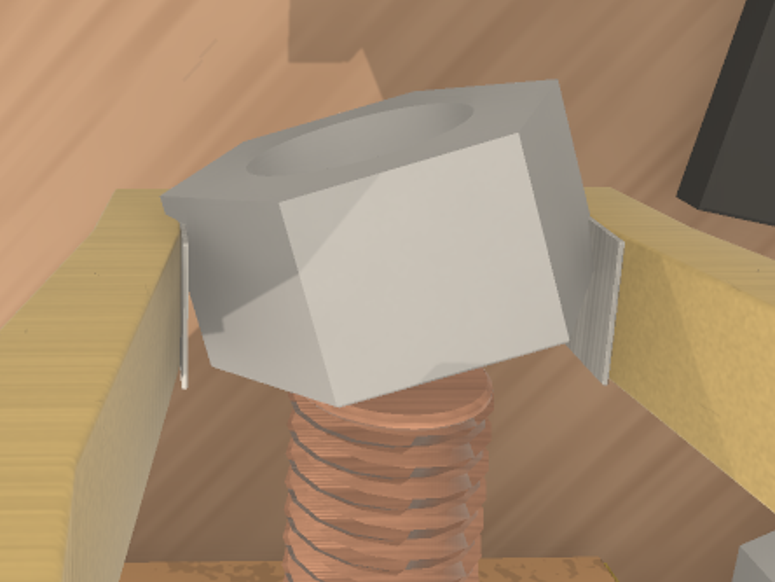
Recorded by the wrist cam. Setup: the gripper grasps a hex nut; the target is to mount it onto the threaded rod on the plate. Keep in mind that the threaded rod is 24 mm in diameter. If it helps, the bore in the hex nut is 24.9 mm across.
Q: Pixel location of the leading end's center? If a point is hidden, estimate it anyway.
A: (404, 313)
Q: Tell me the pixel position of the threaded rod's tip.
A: (391, 369)
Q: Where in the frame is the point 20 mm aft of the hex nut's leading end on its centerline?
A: (358, 141)
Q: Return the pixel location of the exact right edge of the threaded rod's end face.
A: (487, 379)
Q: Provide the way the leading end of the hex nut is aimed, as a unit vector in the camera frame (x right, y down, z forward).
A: [0.28, 0.95, 0.15]
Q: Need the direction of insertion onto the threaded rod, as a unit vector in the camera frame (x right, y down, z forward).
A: [0.00, 0.97, 0.25]
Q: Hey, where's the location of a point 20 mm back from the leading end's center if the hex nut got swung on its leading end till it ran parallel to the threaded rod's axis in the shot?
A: (416, 137)
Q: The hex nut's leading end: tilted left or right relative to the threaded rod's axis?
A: right
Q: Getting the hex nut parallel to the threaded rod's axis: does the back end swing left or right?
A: right
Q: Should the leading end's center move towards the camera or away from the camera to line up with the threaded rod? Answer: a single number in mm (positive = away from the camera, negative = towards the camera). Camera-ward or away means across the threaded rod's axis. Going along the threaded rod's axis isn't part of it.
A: 4.9
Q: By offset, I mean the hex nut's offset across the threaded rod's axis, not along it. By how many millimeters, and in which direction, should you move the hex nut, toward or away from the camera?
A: 4.9 mm away from the camera
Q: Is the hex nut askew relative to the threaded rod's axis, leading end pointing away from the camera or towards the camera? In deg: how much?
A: towards, 1 degree
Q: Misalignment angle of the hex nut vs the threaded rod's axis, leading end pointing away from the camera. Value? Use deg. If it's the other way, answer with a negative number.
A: -1
